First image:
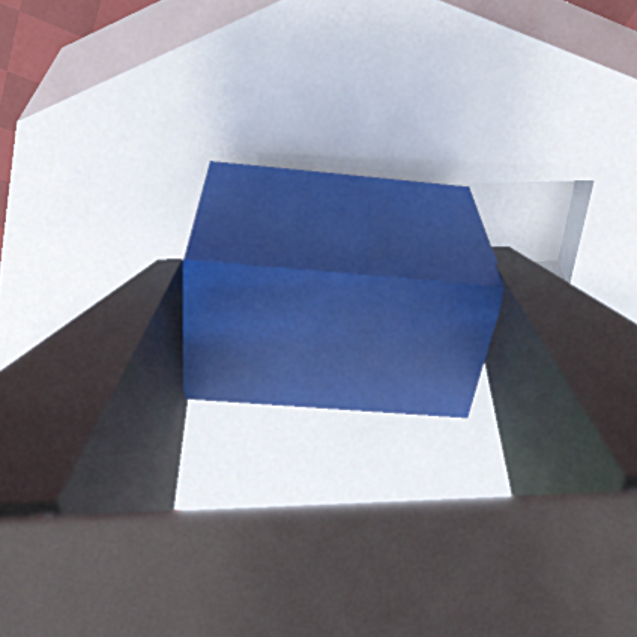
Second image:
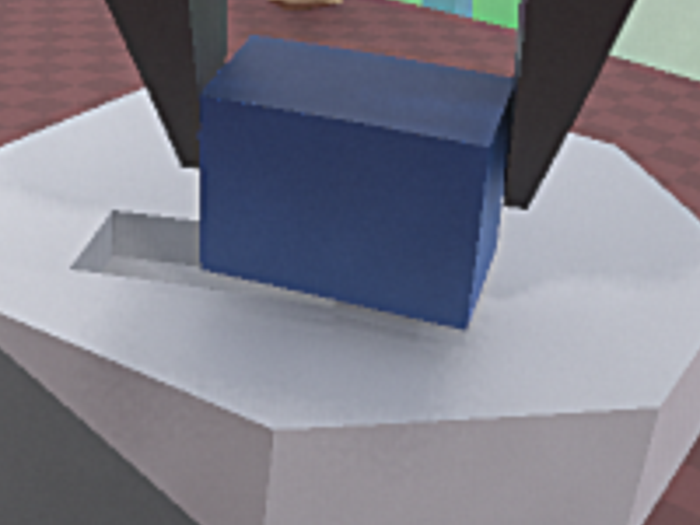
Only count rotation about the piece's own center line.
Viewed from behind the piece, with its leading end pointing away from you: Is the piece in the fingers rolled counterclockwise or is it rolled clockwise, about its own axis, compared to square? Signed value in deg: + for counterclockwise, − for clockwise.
-8

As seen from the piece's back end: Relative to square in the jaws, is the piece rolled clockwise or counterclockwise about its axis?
clockwise

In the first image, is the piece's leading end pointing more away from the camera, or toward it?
away
